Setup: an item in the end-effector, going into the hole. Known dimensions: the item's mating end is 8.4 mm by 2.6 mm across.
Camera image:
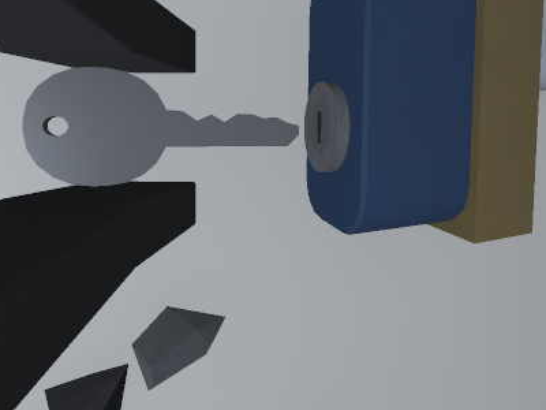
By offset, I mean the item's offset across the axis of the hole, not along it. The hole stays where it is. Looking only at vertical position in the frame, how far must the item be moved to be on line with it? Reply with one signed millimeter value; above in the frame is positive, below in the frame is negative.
+0.9 mm

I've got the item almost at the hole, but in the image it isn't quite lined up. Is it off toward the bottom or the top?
bottom

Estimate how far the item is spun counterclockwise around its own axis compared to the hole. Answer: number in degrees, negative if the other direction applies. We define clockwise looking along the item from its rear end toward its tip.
2

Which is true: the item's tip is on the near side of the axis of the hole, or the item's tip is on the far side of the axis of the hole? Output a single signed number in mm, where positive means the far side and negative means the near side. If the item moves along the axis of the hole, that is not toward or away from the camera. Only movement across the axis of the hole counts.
0.8

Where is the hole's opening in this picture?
[319, 127]

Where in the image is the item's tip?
[297, 130]

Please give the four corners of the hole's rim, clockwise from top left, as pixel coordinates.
[317, 111], [321, 111], [321, 143], [316, 142]

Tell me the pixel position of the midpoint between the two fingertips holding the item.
[144, 127]

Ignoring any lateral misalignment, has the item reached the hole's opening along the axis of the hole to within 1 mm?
No

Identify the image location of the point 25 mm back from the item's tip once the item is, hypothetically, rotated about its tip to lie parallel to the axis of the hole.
[195, 129]

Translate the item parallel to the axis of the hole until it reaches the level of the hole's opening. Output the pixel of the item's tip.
[318, 130]
